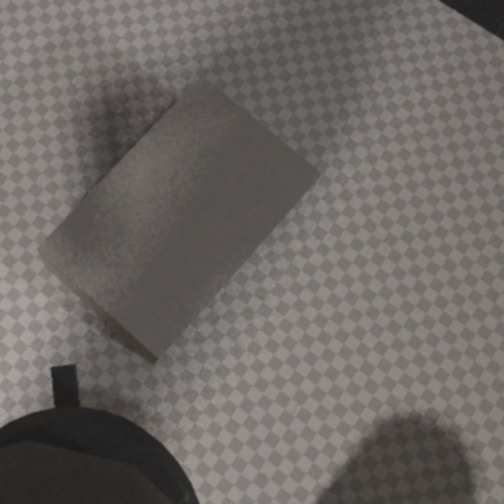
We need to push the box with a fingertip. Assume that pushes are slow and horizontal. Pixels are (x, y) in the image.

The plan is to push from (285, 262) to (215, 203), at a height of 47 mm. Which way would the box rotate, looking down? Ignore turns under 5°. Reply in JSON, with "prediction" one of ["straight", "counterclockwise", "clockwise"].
{"prediction": "counterclockwise"}
